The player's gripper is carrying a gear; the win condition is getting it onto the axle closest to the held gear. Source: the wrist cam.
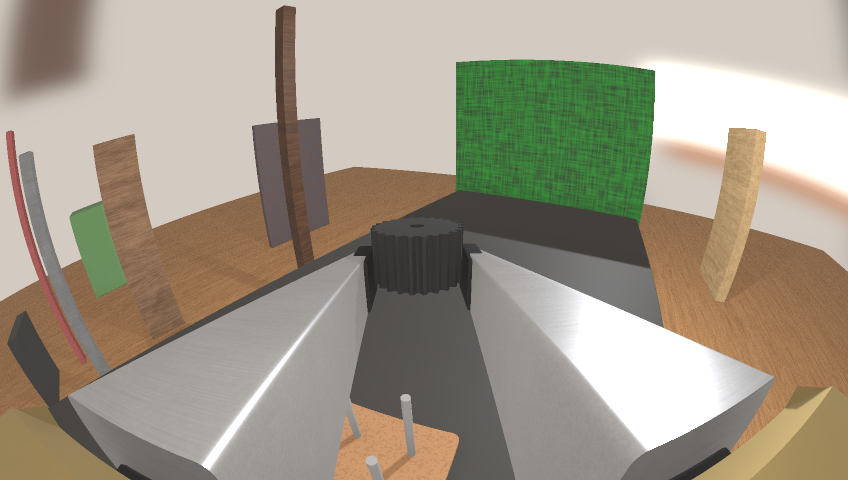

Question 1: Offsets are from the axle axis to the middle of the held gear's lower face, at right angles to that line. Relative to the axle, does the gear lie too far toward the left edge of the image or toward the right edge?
It lies too far toward the right edge.

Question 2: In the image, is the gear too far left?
No

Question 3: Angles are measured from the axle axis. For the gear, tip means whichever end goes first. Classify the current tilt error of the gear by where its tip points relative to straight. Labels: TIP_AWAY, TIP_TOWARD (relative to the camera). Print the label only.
TIP_TOWARD

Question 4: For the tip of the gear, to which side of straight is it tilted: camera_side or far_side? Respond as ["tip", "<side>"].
["tip", "camera_side"]

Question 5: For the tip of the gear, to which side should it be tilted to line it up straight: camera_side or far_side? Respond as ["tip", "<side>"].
["tip", "far_side"]

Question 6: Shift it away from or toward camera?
Toward

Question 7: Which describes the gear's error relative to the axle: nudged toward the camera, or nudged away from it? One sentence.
It's nudged away from the camera.

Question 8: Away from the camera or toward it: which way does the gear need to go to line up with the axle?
toward
